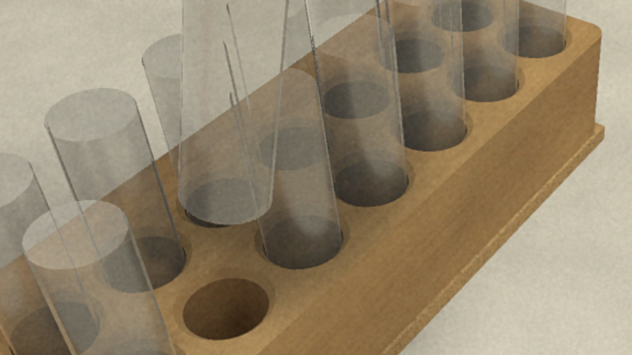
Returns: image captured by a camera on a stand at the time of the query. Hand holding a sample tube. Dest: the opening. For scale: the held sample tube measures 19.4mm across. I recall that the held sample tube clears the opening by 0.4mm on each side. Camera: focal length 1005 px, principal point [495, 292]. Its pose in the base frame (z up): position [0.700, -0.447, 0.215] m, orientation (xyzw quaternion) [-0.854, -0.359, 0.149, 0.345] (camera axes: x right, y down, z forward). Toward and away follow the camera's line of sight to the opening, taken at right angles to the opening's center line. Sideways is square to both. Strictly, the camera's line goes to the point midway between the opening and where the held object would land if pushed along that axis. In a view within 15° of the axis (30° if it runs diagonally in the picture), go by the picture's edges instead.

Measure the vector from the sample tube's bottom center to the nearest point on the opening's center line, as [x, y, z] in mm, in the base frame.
[-3.6, -5.0, 0.0]
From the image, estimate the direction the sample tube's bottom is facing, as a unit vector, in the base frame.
[-0.05, -0.25, -0.97]
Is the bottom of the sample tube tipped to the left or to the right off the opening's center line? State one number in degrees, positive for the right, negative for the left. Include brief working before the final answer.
Bottom at [225, 201]
30 mm back along its center line: [232, 74]
If it were straight, that would be at [194, 82]
The difference has a component of 38.8 px to the right
At about 5.25 px/mm, that's 38.8 / 5.25 = 7.4 mm
Its top leans asin(7.4 / 30) = 14° that way, so its bottom points to the left
=> -14
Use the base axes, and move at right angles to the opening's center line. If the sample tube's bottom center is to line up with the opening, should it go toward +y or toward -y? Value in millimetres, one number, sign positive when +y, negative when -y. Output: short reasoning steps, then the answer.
Move to the right ≈ -6.0 mm, along [0.40, 0.92, 0.00]
Move further from the camera ≈ 1.2 mm, along [-0.92, 0.40, 0.00]
y: -6.0 × 0.92 + 1.2 × 0.4 = -5.0 mm
=> -5.0
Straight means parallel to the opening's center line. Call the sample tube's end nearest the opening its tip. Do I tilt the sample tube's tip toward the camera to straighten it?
No.
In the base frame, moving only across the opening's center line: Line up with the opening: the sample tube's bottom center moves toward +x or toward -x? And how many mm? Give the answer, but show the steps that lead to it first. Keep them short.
Move to the right ≈ -6.0 mm, along [0.40, 0.92, 0.00]
Move further from the camera ≈ 1.2 mm, along [-0.92, 0.40, 0.00]
x: -6.0 × 0.4 + 1.2 × -0.92 = -3.5 mm
=> 3.5 mm -x
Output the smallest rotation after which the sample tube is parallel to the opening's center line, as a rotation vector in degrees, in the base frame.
[14, -3, 0]
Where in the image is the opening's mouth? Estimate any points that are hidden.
[224, 302]
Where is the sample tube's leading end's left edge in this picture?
[183, 202]
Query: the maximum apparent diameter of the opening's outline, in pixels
89
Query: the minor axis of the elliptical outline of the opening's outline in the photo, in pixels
60
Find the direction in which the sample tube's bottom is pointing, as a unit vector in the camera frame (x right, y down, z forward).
[-0.20, 0.78, 0.60]
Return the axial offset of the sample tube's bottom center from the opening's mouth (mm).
30.6
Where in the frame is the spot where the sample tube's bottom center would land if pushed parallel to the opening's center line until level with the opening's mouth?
[251, 299]
